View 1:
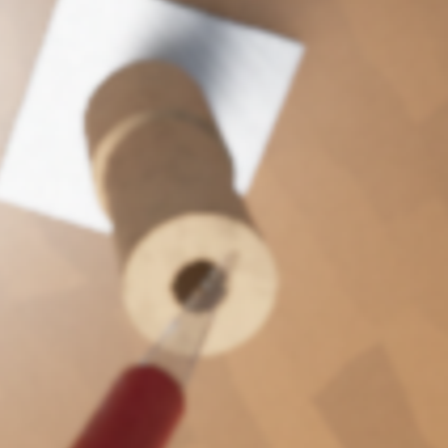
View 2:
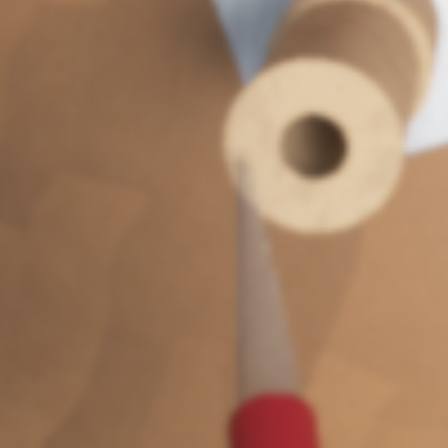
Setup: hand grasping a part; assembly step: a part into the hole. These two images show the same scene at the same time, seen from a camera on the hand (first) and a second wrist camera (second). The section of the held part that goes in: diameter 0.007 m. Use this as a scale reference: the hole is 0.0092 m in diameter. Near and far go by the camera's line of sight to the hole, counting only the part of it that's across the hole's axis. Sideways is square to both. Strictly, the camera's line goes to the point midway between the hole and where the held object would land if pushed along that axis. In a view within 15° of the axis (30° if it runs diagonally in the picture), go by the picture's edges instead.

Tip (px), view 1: [235, 253]
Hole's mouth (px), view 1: [200, 286]
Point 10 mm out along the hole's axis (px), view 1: [209, 313]
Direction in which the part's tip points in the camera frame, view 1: [0.36, -0.31, 0.88]
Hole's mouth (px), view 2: [314, 147]
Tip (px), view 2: [244, 163]
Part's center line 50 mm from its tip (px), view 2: [272, 427]
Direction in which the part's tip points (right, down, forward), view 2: [-0.22, -0.54, 0.82]
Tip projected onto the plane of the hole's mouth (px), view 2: [249, 153]
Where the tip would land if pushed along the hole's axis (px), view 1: [230, 241]
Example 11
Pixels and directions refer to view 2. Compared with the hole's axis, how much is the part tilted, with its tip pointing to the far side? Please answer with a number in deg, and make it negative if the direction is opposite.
-10.1
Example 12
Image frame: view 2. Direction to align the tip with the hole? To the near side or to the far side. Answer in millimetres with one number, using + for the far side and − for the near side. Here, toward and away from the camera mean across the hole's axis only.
-5
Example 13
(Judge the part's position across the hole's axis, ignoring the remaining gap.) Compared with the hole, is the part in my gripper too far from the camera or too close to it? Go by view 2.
It's too far from the camera.
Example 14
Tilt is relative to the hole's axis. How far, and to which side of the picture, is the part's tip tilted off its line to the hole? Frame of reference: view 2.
17.6° to the left
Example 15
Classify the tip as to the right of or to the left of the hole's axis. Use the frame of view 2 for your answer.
Left
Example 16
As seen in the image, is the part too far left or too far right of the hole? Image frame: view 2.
Too far left
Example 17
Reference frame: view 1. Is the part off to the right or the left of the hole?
It's off to the right.
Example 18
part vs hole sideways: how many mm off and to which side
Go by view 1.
6 mm, right
